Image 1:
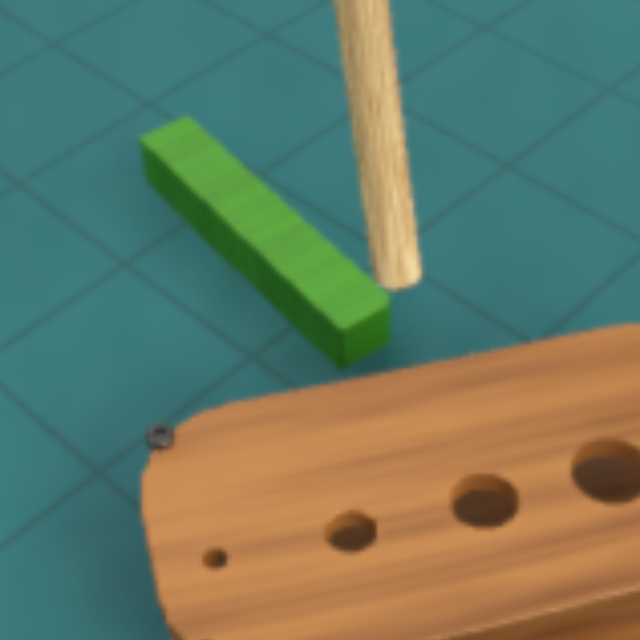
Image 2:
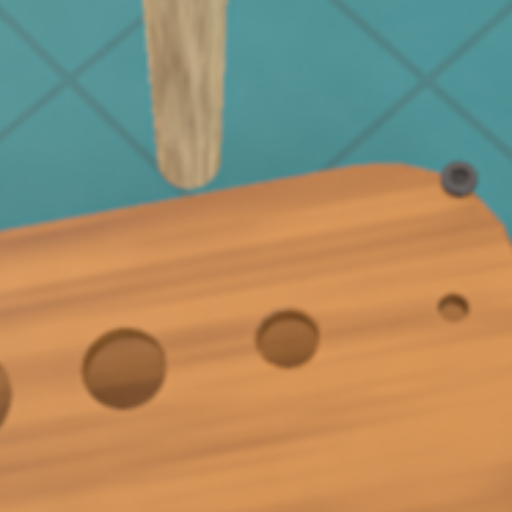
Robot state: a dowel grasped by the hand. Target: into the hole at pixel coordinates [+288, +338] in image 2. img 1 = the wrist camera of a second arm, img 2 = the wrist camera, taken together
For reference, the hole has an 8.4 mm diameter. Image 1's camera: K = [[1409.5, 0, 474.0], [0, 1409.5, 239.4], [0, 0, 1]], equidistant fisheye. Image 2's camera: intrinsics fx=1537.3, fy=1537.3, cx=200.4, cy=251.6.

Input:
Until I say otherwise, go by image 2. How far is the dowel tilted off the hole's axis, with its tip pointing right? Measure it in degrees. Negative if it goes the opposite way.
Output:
-4
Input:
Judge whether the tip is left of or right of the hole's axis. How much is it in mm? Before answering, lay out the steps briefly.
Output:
Tip at (188, 160), hole at (288, 338)
Gap along the axis ≈ 56.9 mm
Pushed straight in, it lands at (228, 337)
Its miss has a component of 59.6 px left
Scale that way ≈ 7.32 px/mm
Offset = 59.6 / 7.32 = 8.1 mm
=> Left, 8.1 mm
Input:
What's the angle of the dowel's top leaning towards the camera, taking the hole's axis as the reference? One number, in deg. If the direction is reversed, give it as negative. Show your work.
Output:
Tip at (188, 160)
30 mm back along its center line: (186, 53)
If it were straight, that would be at (155, 9)
The difference has a component of 45.5 px towards the camera
At about 10.32 px/mm, that's 45.5 / 10.32 = 4.4 mm
Its top leans asin(4.4 / 30) = 8° that way, so its tip points away from the camera
=> +8
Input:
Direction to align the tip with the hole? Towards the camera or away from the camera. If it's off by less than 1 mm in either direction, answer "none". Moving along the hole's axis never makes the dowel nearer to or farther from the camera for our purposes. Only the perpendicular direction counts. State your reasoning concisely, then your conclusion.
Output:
Image 2: tip at (188, 160), hole at (288, 338)
Image 1: tip at (397, 278), hole at (351, 530)
Let g be the gap along the axis, d the offset away from image 2's camera, and s the offset to the right in image 2
s ≈ -8.1 mm
In image 2 it looks 19.1 mm out along the axis: 0.32 g + 0.95 d + 0.06 s = 19.1
In image 1 it looks 33.2 mm out along the axis: 0.58 g - 0.8 d - 0.13 s = 33.2
Solving: g = 57.3 mm, d = 1.3 mm
=> Towards
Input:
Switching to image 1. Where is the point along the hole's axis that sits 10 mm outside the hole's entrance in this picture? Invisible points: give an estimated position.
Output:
(349, 493)
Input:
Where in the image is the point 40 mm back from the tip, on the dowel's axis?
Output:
(362, 11)
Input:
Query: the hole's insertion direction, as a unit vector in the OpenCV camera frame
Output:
[-0.03, 0.74, 0.67]
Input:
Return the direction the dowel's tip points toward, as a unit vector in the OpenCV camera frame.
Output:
[0.08, 0.81, 0.58]
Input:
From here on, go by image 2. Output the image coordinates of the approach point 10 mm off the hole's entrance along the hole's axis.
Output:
(285, 313)
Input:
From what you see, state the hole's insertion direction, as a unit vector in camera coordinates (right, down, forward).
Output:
[0.09, 0.37, 0.92]
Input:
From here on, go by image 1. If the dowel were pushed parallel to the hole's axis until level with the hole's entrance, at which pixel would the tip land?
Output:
(401, 527)
